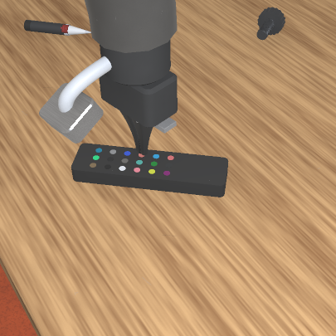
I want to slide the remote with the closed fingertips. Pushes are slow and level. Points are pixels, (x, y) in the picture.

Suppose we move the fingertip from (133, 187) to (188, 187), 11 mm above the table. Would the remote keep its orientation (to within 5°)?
Yes
